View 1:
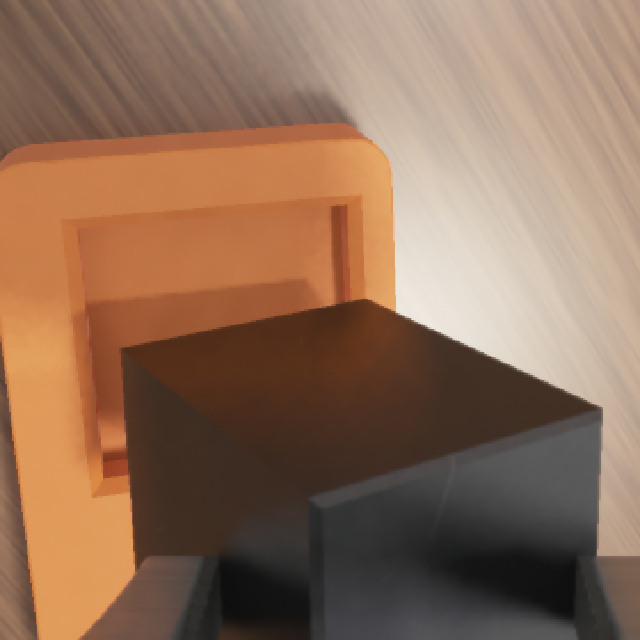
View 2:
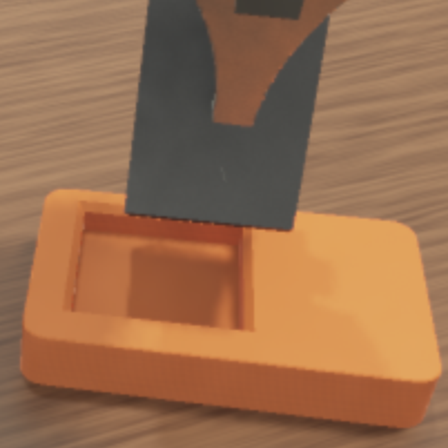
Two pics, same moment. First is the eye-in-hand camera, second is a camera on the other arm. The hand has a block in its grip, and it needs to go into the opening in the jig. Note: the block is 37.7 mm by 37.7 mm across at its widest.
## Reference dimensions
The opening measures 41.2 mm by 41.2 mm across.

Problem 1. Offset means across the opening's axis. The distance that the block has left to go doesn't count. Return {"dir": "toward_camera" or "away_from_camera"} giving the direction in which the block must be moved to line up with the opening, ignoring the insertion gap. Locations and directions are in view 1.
{"dir": "toward_camera"}
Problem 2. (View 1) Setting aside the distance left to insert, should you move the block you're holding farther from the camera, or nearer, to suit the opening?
Nearer
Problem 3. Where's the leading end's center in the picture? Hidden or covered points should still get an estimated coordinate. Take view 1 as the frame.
[253, 444]
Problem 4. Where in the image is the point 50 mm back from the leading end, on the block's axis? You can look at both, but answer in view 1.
[461, 608]
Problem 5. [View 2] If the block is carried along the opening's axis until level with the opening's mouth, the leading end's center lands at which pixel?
[195, 261]
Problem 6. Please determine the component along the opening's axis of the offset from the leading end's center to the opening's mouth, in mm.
18 mm
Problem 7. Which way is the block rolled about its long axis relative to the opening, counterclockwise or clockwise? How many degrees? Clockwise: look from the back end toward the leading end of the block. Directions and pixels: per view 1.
clockwise, 1.7°
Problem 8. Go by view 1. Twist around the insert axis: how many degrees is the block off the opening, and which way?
1.7°, clockwise
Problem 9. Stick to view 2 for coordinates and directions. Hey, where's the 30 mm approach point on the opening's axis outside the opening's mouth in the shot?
[176, 161]
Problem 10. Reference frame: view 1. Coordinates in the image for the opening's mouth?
[226, 346]
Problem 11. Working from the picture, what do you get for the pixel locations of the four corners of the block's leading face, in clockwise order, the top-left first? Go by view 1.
[125, 351], [357, 303], [360, 523], [141, 595]
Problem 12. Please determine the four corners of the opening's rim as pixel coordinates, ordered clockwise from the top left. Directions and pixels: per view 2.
[85, 205], [243, 221], [245, 325], [71, 305]
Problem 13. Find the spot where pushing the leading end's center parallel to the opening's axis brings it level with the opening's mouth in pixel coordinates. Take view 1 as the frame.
[239, 395]
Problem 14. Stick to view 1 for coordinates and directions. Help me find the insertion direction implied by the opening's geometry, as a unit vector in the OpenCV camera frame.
[-0.24, -0.23, 0.94]
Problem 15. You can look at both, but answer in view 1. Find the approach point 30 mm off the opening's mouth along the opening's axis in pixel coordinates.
[247, 425]
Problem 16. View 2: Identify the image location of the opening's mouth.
[161, 262]
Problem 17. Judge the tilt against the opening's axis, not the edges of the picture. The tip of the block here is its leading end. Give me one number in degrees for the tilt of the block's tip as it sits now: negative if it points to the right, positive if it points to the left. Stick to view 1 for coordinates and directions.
+19.6°
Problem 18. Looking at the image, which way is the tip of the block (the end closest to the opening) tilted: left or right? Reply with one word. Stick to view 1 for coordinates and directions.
left
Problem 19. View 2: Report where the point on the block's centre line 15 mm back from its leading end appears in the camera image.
[215, 141]
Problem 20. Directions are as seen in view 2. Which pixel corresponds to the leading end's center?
[206, 202]
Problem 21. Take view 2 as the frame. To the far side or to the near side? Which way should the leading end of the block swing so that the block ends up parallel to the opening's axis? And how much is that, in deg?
far side, 19.8°
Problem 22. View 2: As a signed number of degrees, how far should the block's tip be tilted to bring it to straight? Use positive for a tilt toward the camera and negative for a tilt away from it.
-19.8°
